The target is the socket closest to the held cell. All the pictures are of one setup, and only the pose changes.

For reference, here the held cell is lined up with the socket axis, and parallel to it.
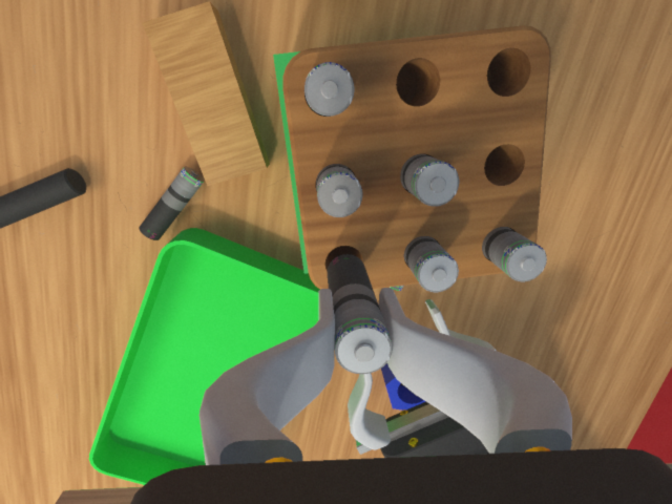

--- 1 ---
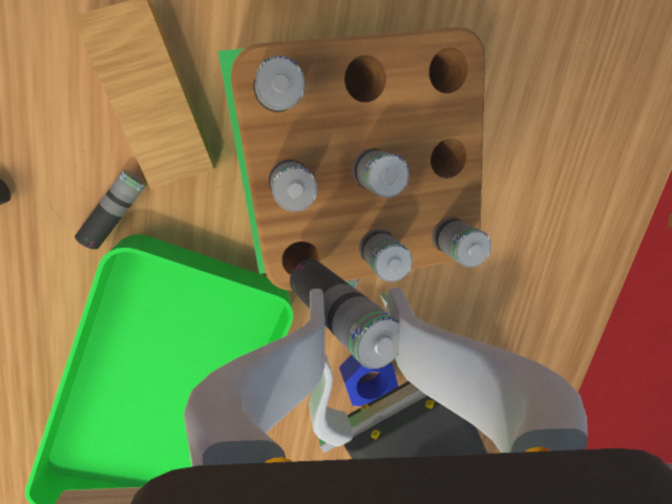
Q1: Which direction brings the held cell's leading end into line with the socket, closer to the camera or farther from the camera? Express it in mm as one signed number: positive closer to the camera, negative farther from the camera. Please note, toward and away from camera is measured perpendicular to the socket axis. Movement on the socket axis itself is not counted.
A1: +2.8
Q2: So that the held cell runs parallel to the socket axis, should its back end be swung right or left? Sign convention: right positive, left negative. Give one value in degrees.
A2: -14
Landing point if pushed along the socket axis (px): (303, 266)

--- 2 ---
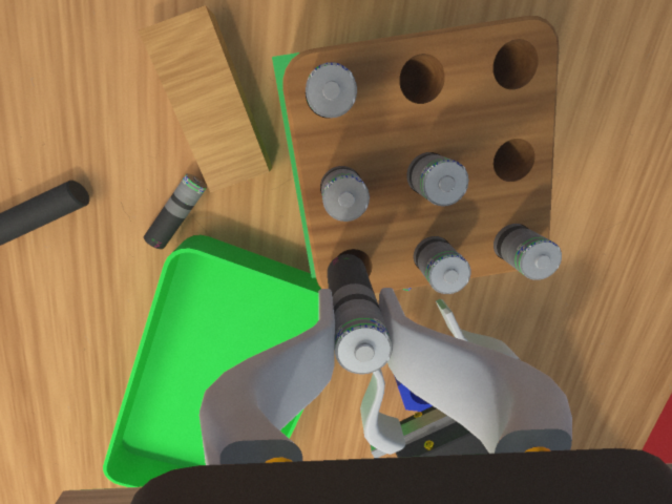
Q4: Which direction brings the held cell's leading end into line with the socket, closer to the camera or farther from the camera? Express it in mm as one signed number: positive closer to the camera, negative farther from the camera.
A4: -0.8
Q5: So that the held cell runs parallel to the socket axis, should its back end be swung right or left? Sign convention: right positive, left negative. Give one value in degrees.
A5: 0
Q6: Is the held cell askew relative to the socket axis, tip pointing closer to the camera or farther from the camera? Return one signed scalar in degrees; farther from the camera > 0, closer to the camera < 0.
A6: 0
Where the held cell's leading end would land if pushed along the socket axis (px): (345, 267)

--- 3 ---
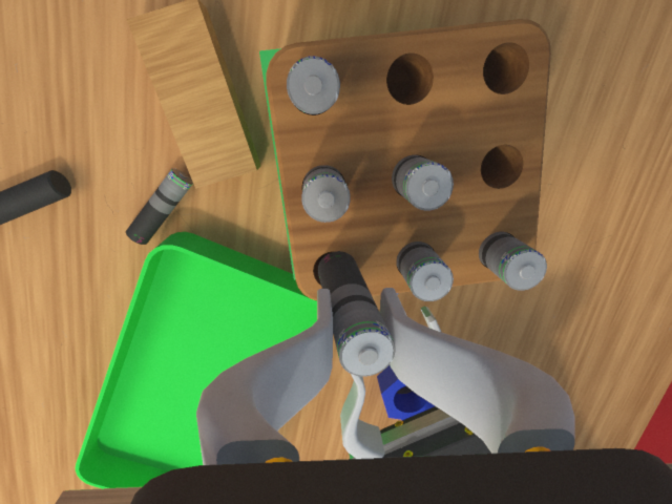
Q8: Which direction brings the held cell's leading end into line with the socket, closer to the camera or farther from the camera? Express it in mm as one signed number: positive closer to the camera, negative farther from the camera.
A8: -0.8
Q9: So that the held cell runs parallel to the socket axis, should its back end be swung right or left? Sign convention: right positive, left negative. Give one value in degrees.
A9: -4
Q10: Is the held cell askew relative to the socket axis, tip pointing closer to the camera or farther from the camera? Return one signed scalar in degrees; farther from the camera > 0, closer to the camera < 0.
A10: -4
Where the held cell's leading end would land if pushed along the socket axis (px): (337, 268)

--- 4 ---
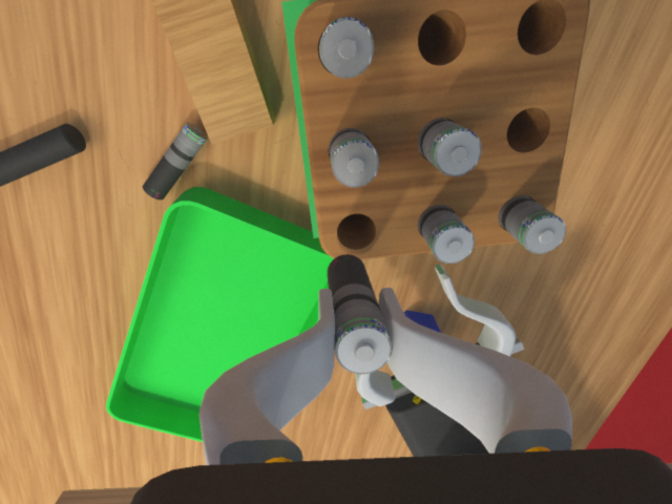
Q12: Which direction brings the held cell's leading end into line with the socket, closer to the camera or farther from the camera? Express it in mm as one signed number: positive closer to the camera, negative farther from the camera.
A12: +10.1
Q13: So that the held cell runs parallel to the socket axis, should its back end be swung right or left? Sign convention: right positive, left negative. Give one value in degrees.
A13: -2
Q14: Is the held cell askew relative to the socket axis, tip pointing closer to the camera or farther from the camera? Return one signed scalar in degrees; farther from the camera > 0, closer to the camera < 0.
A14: +7
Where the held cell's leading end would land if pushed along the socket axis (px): (344, 258)

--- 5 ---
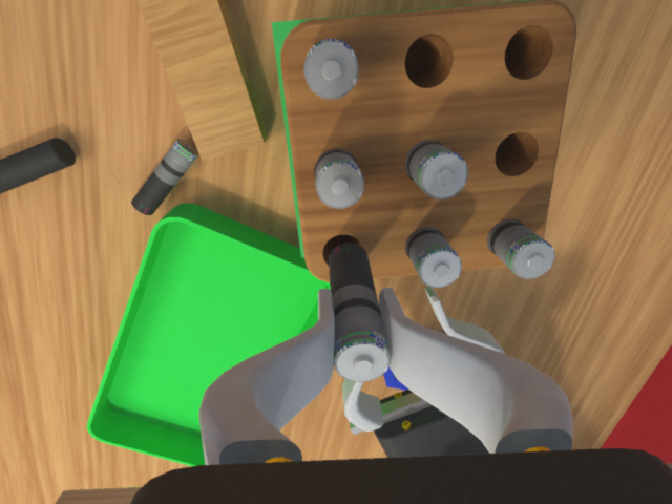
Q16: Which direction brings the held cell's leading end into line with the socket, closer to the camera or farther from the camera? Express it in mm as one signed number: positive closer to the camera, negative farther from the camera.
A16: +0.6
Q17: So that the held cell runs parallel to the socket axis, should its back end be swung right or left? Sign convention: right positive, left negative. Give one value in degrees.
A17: +1
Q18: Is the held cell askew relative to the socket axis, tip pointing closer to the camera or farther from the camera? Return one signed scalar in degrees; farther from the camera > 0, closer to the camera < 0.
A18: -5
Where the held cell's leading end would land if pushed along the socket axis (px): (347, 253)

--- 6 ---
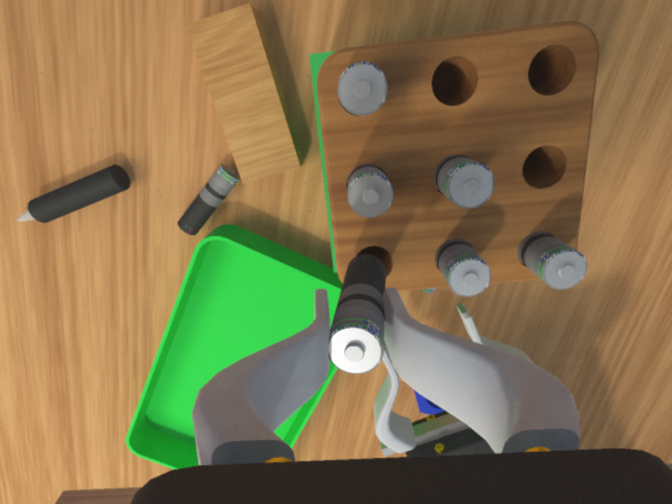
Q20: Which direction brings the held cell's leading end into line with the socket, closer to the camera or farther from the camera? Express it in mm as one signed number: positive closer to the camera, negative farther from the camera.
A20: -0.6
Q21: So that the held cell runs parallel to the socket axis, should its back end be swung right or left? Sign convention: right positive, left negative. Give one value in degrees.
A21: +6
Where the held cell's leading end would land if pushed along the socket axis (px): (365, 263)

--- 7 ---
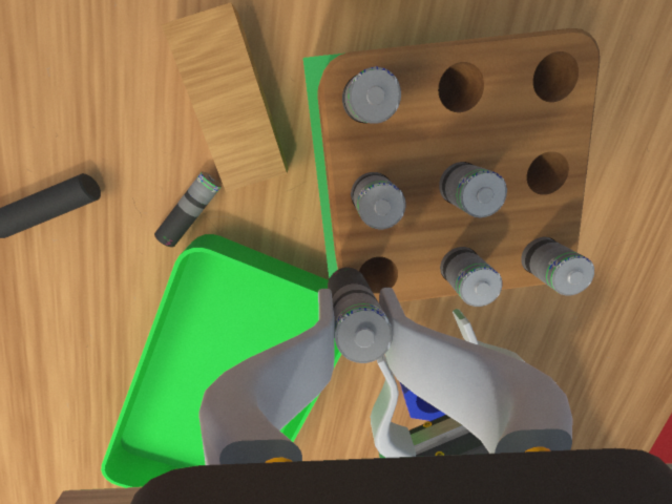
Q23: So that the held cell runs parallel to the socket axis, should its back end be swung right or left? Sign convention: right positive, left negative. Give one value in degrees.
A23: -3
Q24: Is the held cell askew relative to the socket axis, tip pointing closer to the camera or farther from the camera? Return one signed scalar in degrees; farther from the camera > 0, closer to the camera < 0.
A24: +10
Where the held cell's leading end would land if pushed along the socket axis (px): (346, 284)
